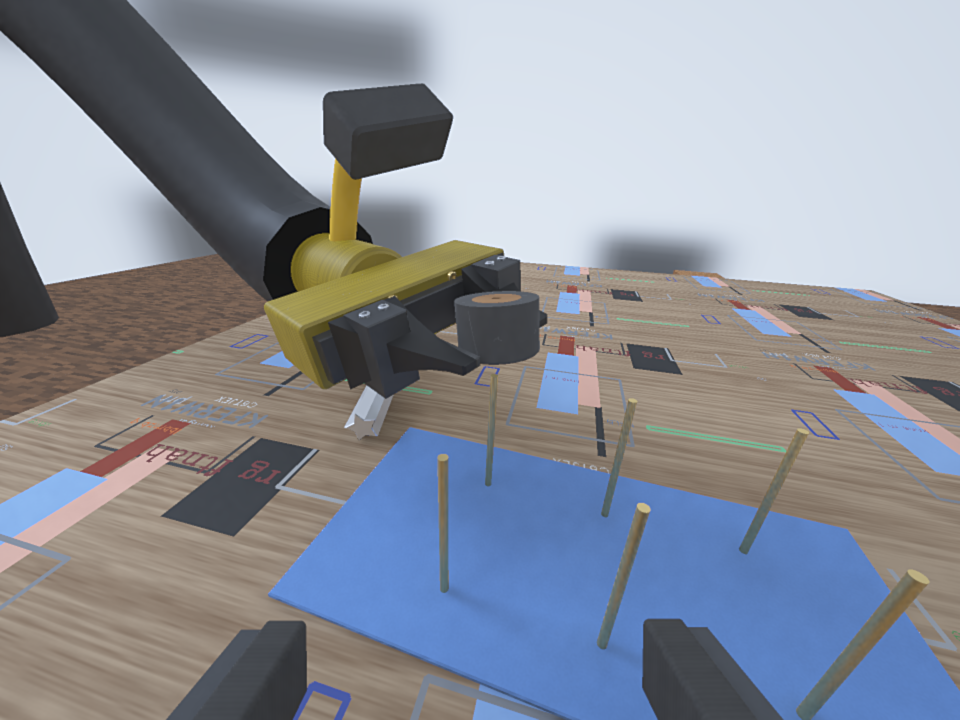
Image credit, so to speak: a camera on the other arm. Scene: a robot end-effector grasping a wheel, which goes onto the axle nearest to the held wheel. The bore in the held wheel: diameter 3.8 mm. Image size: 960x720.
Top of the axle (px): (494, 375)
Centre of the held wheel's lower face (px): (499, 351)
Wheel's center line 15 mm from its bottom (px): (497, 314)
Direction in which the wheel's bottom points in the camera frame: [0.06, 0.94, 0.33]
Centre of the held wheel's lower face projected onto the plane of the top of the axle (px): (497, 379)
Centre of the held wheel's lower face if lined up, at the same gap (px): (496, 348)
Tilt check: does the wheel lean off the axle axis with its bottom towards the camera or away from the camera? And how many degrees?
6° towards
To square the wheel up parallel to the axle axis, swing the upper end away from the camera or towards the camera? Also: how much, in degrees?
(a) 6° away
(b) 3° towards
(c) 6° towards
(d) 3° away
c
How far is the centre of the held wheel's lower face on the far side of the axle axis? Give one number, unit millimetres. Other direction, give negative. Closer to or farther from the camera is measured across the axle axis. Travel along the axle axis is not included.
-3.0
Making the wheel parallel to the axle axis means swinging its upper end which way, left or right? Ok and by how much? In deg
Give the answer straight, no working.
6° right
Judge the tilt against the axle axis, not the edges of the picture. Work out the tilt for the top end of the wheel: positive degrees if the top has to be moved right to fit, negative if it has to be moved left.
+6°
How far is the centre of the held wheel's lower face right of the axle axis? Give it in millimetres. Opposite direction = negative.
+1.3
